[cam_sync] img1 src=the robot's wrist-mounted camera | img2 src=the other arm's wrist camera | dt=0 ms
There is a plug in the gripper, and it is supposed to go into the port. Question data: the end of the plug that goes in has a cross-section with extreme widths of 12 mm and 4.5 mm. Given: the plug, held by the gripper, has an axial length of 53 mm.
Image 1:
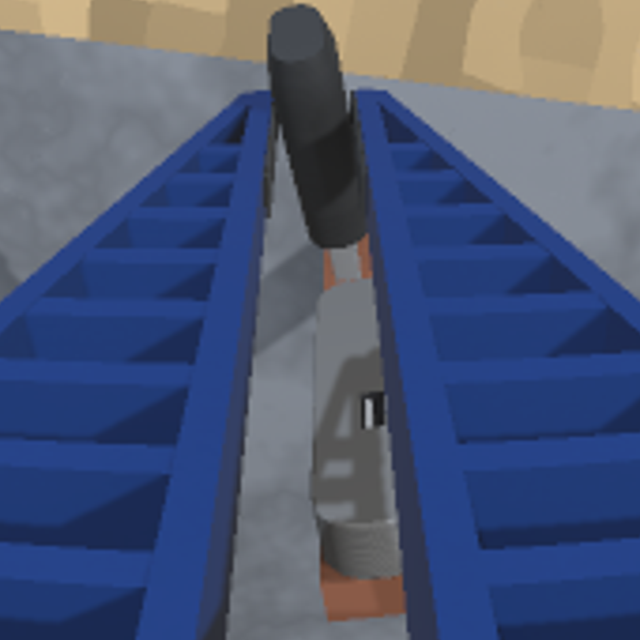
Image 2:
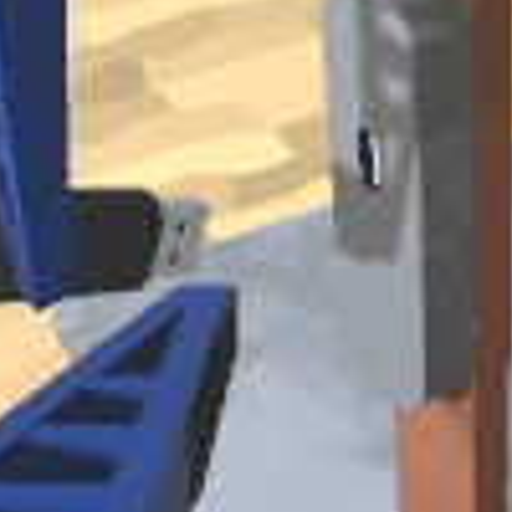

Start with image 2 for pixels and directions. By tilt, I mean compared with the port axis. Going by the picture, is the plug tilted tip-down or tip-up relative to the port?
tip-down
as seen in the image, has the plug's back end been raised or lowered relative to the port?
it's been raised.
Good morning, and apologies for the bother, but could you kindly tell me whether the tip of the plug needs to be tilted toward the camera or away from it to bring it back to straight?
Toward
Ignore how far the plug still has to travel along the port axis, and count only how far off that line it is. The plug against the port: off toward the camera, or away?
toward the camera
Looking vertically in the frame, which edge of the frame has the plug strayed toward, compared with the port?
The top edge
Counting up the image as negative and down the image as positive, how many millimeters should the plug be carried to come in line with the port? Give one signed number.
+4.1 mm
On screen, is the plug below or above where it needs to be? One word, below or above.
above
